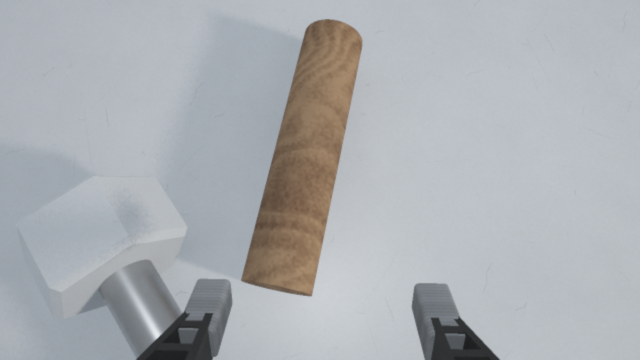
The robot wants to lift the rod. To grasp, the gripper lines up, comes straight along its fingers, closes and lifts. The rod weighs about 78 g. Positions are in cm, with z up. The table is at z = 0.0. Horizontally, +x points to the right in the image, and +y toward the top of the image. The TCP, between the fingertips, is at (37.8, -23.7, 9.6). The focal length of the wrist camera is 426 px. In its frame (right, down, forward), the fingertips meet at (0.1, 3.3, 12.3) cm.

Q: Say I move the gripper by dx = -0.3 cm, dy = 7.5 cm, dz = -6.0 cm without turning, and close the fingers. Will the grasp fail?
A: Yes.

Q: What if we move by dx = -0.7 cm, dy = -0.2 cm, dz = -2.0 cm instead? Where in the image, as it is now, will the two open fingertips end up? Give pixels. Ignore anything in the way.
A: (221, 303) and (378, 306)

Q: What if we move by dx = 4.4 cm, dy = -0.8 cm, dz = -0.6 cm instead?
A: (383, 320) and (559, 324)

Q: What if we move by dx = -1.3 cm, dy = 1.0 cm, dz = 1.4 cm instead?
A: (174, 247) and (370, 251)

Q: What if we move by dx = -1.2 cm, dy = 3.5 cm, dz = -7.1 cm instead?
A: (240, 228) and (350, 230)

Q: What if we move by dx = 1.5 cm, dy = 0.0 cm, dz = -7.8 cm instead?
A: (297, 306) and (410, 308)

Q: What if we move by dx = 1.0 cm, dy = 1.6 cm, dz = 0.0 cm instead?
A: (268, 237) and (441, 241)

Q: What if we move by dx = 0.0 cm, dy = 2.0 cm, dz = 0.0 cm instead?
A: (236, 224) and (407, 227)

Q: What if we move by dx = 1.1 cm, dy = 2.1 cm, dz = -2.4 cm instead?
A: (279, 238) and (424, 241)
